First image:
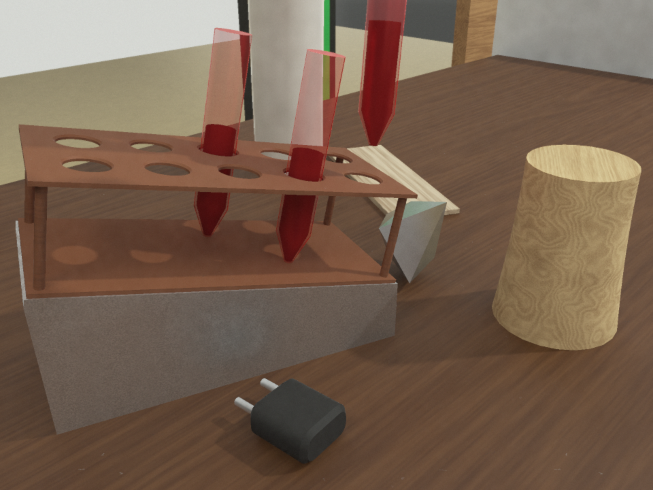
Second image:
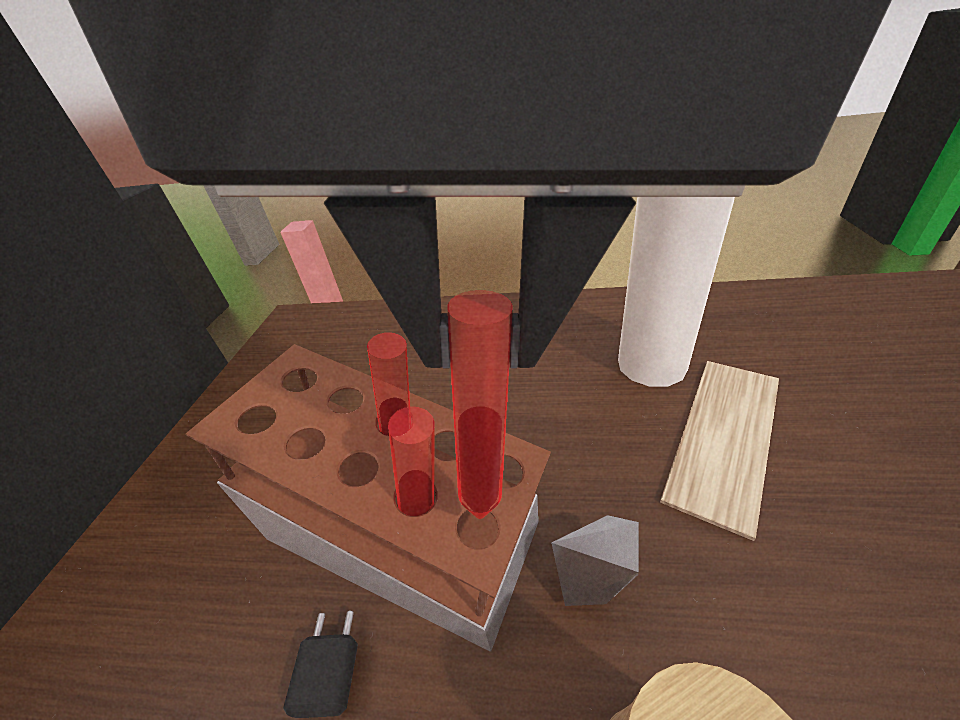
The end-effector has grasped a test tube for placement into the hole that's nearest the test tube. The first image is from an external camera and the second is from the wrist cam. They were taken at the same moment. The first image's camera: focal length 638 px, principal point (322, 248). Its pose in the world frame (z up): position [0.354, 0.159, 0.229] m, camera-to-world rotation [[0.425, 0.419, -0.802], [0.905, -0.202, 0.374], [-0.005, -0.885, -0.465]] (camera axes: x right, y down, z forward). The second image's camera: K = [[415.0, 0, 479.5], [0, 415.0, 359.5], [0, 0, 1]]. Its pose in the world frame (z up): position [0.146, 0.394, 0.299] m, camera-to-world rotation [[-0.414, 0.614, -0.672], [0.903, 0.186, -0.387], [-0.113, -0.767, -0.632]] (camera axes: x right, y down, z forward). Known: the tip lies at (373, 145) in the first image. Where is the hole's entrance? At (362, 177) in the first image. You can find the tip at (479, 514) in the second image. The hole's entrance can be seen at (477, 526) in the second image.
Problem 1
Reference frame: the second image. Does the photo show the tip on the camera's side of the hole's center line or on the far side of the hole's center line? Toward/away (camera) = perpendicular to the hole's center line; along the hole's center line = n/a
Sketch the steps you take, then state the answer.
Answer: The second image: tip at (479, 514), hole at (477, 526)
The first image: tip at (373, 145), hole at (362, 177)
Let g be the gap along the axis, d the offset away from the second image's camera, and s the offset to the right in the second image
s ≈ 0.0 mm
In the second image it looks 5.5 mm out along the axis: 0.41 g + 0.91 d = 5.5
In the first image it looks 18.6 mm out along the axis: 0.97 g + 0.18 d + 0.19 s = 18.6
Solving: g = 19.7 mm, d = -2.8 mm
Answer: Camera's side
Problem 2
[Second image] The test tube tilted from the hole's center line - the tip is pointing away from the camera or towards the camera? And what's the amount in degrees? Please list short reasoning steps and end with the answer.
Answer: If it were straight, the test tube would be seen about 25° from end-on
It's seen about 30° from end-on
Its tail end leans 30 - 25 = 5° away from the camera, so its tip points towards the camera
Answer: 5 deg towards
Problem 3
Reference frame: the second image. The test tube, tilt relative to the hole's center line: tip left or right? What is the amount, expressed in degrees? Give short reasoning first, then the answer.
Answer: Tip at (479, 514)
50 mm back along its center line: (479, 447)
If it were straight, that would be at (490, 457)
The difference has a component of 11.8 px left
At about 2.48 px/mm, that's 11.8 / 2.48 = 4.8 mm
Its tail end leans asin(4.8 / 50) = 6° that way, so its tip points right
Answer: 6 deg right
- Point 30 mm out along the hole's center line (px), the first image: (373, 125)
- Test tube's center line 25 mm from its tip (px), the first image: (377, 99)
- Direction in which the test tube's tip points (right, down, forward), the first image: [-0.06, 0.92, 0.38]
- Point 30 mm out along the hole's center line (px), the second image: (482, 498)
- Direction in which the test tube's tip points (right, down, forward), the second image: [0.00, 0.78, 0.63]
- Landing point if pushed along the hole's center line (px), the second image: (476, 531)
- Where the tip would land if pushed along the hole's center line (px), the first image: (365, 178)
